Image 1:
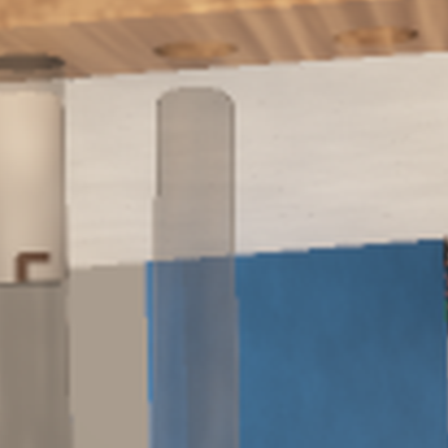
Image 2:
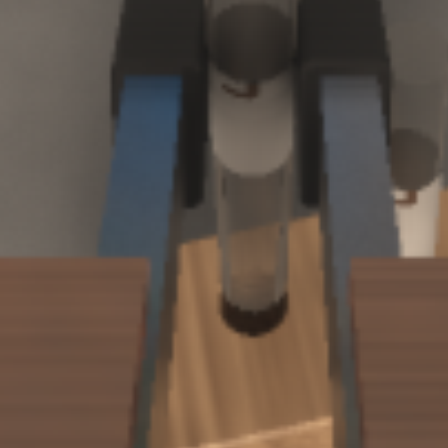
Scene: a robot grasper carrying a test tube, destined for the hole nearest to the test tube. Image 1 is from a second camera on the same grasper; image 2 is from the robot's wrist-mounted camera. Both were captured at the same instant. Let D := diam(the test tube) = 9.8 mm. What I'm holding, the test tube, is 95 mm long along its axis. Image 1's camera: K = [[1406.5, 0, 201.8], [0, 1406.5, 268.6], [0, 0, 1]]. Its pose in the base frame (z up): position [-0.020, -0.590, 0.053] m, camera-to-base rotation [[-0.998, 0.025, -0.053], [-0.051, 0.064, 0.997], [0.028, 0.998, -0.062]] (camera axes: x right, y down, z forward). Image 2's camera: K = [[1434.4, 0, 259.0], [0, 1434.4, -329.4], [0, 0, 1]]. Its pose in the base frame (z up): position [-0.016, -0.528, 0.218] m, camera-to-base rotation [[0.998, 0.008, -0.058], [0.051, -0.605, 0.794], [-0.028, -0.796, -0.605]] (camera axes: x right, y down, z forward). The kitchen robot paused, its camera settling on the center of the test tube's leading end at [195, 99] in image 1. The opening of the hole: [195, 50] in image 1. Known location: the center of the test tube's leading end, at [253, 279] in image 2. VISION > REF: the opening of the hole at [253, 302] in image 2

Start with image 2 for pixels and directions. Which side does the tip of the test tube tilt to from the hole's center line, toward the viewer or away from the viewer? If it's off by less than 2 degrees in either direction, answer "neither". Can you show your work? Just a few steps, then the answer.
If it were straight, the test tube would be seen about 30° from end-on
It's seen about 20° from end-on
Its rear end leans 30 - 20 = 10° toward the viewer, so its tip points away from the viewer
So: away

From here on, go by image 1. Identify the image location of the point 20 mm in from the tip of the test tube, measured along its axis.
[195, 254]

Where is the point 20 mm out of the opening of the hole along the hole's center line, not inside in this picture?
[200, 208]

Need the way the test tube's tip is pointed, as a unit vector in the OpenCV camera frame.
[0.00, -0.97, 0.24]

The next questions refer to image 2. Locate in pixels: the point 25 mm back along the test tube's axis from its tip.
[253, 210]

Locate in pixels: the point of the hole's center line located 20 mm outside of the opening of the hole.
[249, 226]

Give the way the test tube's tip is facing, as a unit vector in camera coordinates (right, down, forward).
[0.00, 0.68, 0.73]

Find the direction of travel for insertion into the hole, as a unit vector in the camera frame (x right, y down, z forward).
[0.03, 0.80, 0.60]

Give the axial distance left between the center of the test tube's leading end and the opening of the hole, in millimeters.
6.2

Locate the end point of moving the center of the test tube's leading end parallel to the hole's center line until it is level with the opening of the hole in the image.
[255, 301]

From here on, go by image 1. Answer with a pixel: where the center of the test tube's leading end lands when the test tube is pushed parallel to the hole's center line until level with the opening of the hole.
[194, 50]
